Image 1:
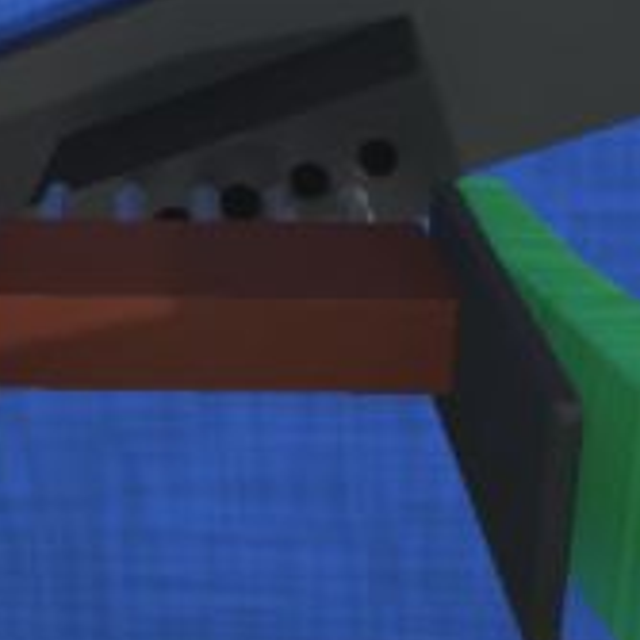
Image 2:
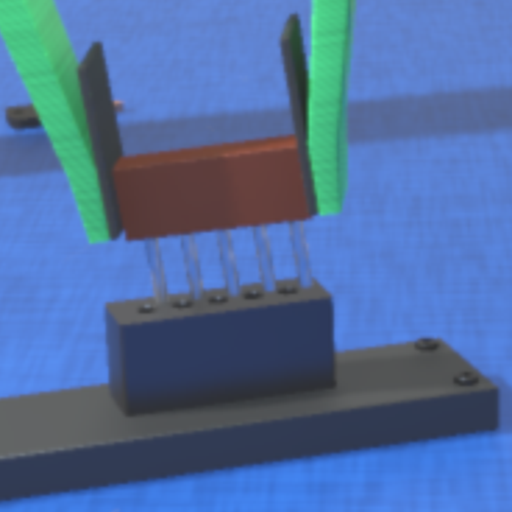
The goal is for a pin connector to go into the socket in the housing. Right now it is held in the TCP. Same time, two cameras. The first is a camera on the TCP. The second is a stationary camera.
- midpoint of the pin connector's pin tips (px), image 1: (204, 197)
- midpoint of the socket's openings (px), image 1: (240, 206)
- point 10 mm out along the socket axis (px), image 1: (234, 248)
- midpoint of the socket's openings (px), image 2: (217, 299)
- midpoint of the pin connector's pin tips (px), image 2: (233, 292)
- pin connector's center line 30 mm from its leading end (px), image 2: (210, 163)
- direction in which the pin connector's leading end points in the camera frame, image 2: [0.20, 0.93, 0.30]
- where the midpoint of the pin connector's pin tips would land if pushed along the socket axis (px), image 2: (234, 302)
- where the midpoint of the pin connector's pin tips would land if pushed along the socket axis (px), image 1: (205, 189)
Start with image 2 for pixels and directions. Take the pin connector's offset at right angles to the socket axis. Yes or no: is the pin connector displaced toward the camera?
Yes
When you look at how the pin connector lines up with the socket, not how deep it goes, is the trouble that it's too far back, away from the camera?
No
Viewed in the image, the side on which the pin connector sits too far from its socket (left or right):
Right
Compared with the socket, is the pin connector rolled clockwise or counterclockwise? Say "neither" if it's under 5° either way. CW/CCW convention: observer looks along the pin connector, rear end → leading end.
clockwise
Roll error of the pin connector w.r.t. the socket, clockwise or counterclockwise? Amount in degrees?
clockwise, 24°
